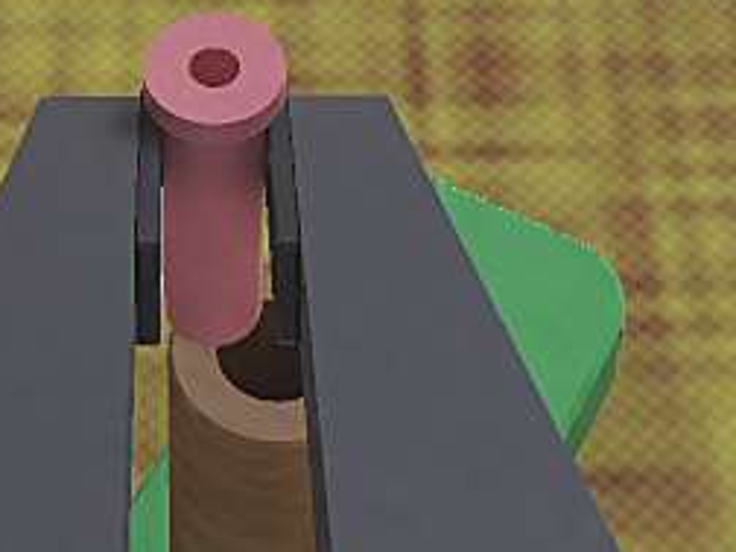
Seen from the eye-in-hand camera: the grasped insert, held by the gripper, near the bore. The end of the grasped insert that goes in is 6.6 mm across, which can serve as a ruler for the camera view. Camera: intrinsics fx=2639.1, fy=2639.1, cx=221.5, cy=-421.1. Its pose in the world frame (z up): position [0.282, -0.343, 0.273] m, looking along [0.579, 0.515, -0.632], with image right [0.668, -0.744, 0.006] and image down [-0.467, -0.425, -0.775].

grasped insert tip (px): (212, 304)
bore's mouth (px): (276, 349)
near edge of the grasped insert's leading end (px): (211, 346)
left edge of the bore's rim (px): (216, 348)
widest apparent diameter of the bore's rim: 120 px
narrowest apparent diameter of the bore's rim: 102 px
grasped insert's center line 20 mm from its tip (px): (214, 115)
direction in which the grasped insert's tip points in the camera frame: [-0.01, 0.78, 0.63]
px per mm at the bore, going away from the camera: 11.9
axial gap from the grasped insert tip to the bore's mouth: 11.1 mm
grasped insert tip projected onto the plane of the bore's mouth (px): (212, 399)
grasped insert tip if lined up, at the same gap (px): (279, 255)
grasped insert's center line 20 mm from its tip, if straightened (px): (214, 115)
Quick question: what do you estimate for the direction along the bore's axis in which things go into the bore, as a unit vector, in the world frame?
[0.00, 0.00, -1.00]
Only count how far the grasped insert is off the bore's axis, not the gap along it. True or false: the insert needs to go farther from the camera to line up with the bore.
True
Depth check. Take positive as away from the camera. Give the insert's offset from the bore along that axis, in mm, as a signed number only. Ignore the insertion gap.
-4.2
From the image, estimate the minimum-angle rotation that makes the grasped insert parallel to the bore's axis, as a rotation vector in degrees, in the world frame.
[0, 0, 0]
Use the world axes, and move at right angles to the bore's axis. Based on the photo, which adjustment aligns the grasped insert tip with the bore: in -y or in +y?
-y
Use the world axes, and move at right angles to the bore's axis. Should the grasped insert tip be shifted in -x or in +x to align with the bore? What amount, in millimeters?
+x, 6.1 mm
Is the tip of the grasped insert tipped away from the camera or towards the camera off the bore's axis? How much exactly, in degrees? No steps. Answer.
0°
